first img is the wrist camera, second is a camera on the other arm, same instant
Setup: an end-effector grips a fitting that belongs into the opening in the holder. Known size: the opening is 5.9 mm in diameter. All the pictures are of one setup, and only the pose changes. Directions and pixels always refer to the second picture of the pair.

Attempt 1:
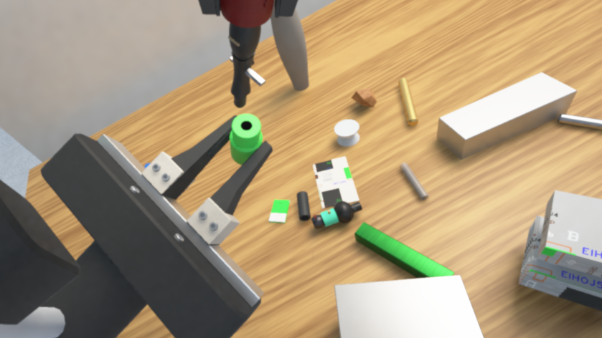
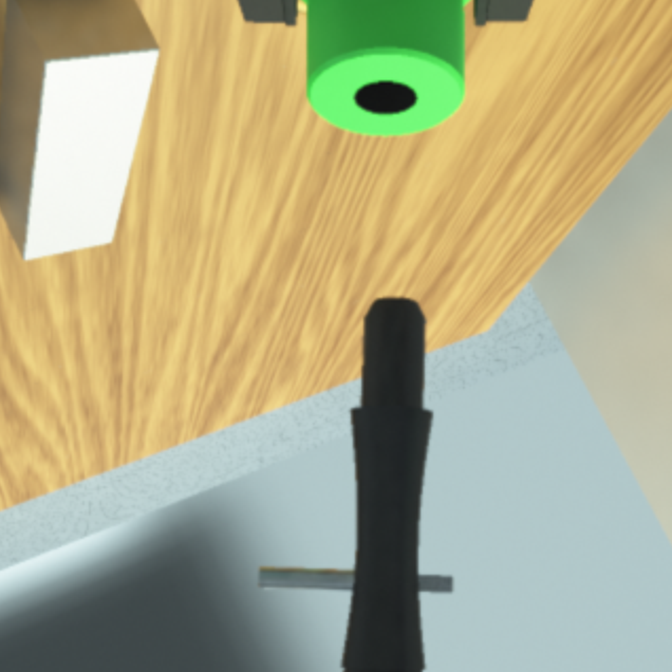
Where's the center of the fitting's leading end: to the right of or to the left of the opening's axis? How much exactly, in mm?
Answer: right, 1 mm
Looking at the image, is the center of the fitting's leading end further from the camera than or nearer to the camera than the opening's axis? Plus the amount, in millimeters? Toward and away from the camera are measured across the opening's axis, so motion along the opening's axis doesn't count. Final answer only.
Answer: nearer, 4 mm
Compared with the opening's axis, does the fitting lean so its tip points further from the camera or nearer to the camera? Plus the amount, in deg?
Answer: nearer, 2°
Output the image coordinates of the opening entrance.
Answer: (385, 98)
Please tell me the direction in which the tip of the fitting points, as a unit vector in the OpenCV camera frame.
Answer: [0.03, -1.00, 0.06]

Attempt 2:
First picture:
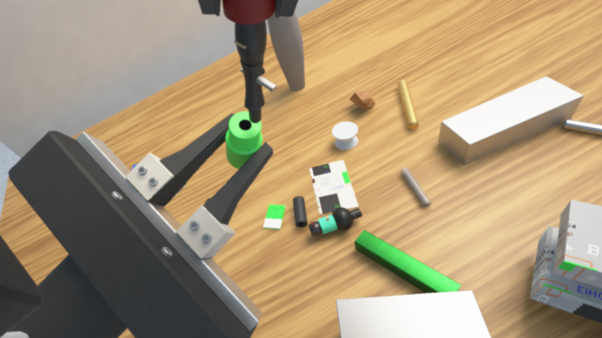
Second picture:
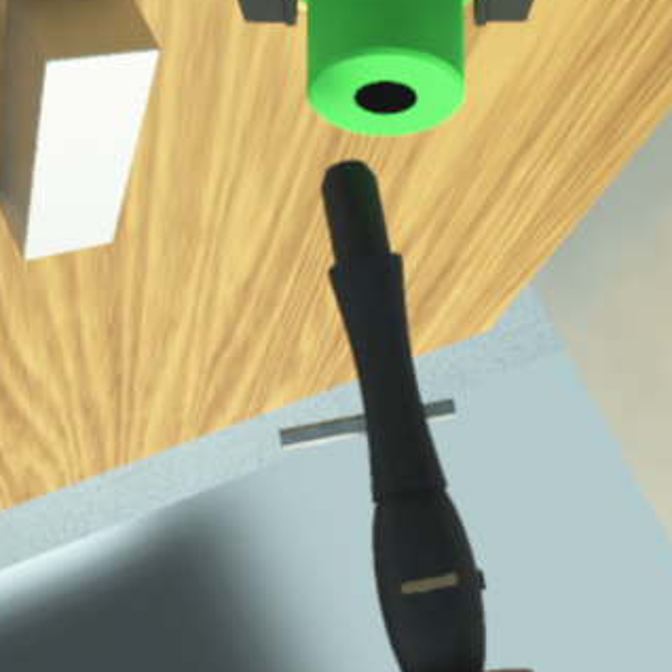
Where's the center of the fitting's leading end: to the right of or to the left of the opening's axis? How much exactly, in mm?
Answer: left, 4 mm
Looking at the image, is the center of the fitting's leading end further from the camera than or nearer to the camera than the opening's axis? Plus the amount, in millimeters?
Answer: further, 2 mm
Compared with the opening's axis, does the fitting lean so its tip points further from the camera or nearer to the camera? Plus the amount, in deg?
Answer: nearer, 2°
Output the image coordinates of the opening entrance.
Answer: (385, 98)
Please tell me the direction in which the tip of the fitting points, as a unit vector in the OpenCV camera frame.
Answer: [-0.19, -0.98, 0.05]
